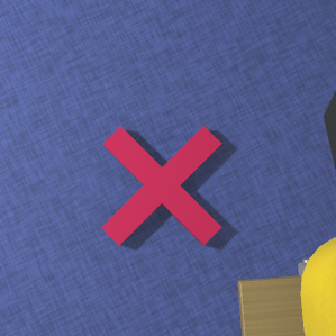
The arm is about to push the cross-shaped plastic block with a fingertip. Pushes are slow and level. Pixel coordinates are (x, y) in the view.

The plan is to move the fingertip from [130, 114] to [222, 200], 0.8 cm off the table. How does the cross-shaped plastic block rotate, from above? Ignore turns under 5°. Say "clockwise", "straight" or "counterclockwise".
clockwise
